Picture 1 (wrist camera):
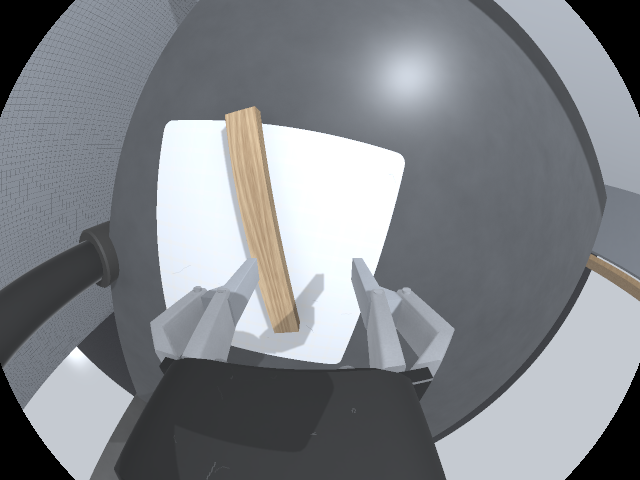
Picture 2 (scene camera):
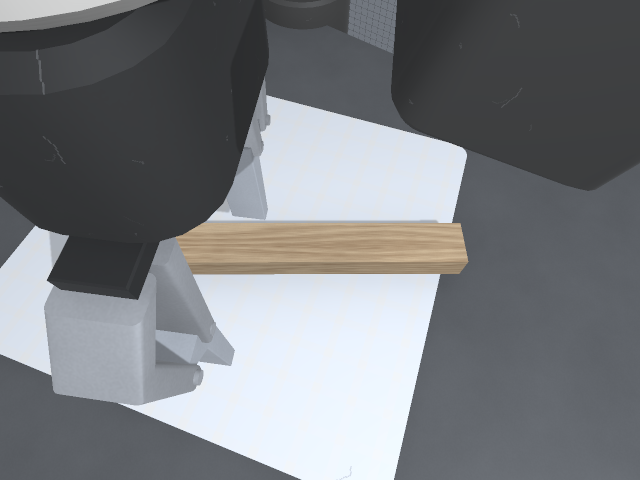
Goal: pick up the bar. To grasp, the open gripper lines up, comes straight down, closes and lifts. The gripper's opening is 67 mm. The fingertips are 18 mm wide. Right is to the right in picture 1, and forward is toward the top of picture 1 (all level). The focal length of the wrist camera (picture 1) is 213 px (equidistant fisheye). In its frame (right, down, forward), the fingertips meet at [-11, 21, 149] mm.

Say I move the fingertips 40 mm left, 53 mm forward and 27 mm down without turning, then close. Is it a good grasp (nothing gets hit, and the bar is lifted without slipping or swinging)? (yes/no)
no

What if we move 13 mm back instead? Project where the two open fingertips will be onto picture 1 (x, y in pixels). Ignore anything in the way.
[260, 284] and [350, 285]
